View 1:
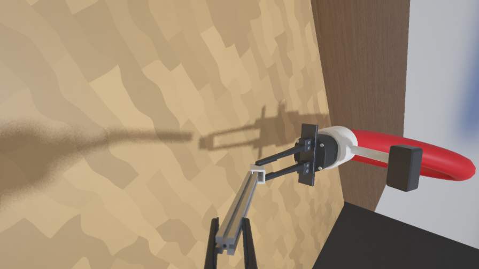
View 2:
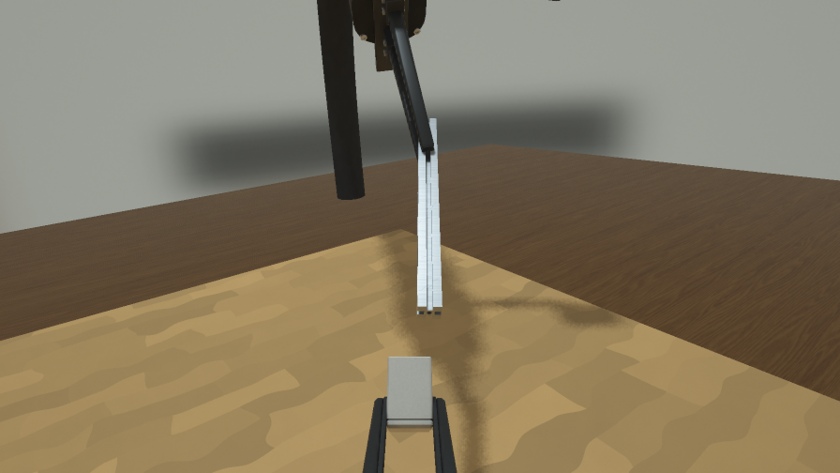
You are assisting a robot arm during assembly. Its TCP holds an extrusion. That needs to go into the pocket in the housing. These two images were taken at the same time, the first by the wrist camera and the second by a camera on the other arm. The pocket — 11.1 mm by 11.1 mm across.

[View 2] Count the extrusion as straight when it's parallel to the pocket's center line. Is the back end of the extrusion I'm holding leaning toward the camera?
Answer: No.

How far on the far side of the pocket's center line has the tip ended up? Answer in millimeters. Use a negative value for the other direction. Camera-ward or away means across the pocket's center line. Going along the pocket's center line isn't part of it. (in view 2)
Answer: 6.9

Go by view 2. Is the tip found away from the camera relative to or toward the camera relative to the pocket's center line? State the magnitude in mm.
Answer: Away, 6.9 mm

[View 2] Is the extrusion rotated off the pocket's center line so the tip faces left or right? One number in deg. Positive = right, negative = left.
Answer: -1

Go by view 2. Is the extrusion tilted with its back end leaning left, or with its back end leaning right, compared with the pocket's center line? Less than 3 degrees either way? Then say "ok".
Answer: ok
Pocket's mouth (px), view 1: [257, 176]
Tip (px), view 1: [253, 176]
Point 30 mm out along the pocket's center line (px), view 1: [260, 187]
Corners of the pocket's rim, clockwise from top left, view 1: [252, 171], [263, 172], [262, 181], [252, 181]
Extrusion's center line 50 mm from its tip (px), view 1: [245, 194]
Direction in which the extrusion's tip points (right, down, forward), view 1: [0.20, -0.14, 0.97]
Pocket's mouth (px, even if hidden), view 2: [409, 361]
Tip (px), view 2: [429, 312]
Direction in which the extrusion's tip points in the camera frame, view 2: [-0.02, 0.77, -0.64]
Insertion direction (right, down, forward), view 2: [0.00, 0.88, -0.48]
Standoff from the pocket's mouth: 21.3 mm
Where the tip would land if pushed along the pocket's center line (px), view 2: [430, 365]
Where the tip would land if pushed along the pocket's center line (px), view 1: [251, 169]

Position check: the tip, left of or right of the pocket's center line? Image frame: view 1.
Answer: Left
